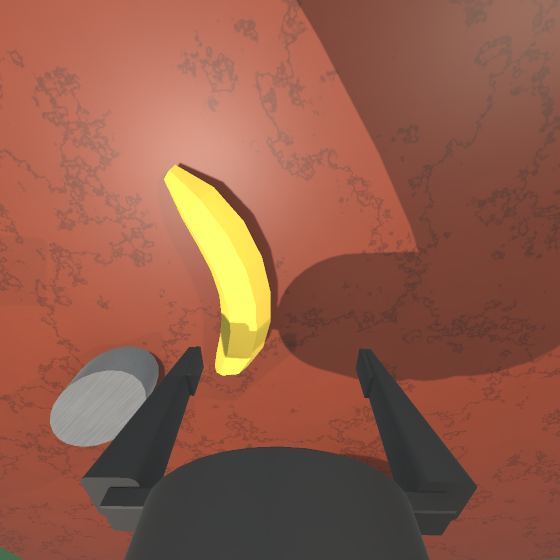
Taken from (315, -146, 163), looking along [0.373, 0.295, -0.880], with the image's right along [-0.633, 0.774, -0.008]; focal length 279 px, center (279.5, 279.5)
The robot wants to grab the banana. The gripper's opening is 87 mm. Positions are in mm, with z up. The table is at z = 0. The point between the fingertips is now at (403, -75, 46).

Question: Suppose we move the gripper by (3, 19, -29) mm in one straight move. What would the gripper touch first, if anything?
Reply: The banana
